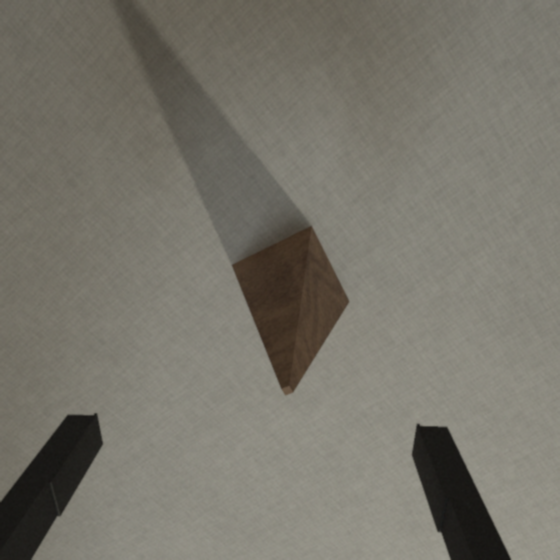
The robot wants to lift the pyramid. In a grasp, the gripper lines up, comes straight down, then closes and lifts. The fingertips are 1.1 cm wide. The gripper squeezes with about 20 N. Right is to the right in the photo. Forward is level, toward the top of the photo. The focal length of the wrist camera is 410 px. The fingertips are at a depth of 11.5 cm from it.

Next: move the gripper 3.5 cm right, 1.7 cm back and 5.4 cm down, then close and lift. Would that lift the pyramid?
No.

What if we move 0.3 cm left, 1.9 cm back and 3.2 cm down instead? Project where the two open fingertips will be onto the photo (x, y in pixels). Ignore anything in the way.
[140, 407] and [376, 415]

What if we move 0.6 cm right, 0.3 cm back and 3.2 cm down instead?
[158, 373] and [406, 381]

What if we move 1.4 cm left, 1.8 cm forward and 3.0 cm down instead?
[91, 321] and [353, 327]
